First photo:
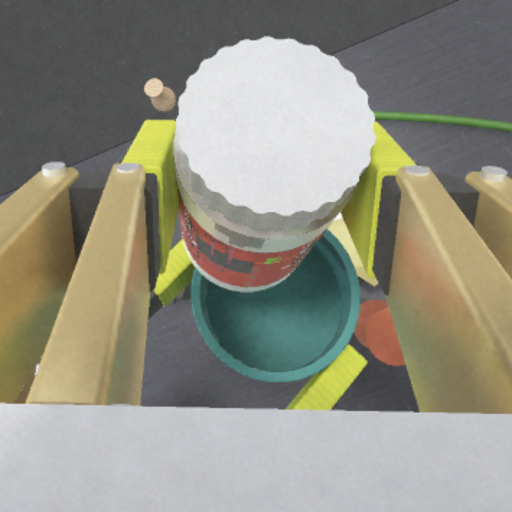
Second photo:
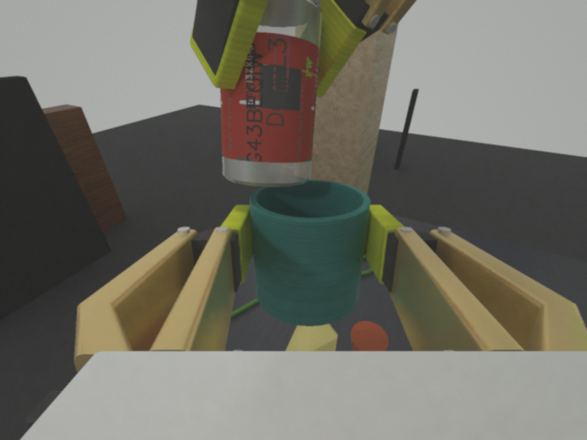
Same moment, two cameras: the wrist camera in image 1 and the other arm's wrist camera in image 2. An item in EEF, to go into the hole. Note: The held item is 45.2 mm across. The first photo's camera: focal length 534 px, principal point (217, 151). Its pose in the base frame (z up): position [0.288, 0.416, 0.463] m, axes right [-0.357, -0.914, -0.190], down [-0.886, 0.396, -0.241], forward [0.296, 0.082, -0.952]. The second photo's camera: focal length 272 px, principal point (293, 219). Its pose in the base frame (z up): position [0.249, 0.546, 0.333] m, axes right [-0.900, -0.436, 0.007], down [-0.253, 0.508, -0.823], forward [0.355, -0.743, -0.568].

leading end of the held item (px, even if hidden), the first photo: (244, 229)
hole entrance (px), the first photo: (274, 290)
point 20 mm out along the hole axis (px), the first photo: (275, 282)
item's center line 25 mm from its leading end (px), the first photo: (250, 208)
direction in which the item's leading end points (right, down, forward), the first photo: [-0.03, 0.41, 0.91]
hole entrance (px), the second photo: (309, 196)
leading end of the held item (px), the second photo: (267, 178)
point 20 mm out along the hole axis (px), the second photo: (310, 156)
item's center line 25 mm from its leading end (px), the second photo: (268, 128)
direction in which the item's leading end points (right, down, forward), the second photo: [-0.05, 0.95, 0.32]
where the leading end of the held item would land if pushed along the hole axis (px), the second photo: (267, 191)
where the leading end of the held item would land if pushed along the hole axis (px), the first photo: (245, 233)
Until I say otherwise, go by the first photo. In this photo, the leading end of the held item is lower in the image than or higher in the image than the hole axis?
higher
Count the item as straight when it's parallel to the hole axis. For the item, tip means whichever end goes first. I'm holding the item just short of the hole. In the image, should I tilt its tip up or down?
Up
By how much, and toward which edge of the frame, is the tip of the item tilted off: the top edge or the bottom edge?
2° toward the bottom edge
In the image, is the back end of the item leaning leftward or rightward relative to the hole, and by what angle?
Rightward, 6°
